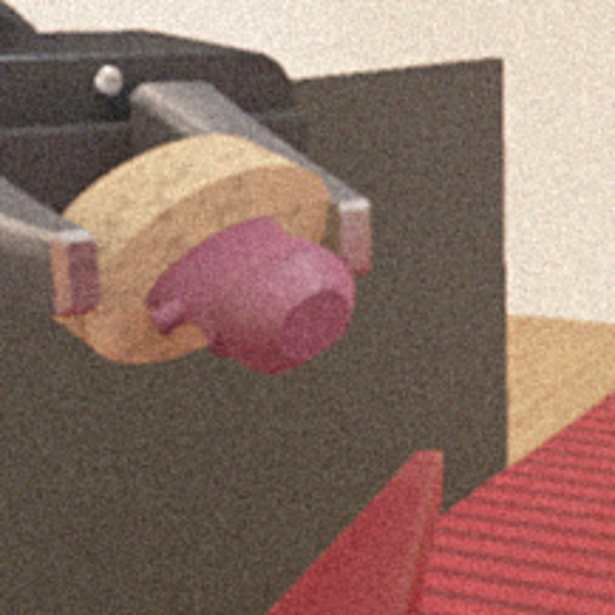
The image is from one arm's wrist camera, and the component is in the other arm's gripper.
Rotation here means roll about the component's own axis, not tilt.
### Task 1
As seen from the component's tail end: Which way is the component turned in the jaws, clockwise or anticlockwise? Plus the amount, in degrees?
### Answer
clockwise, 26°
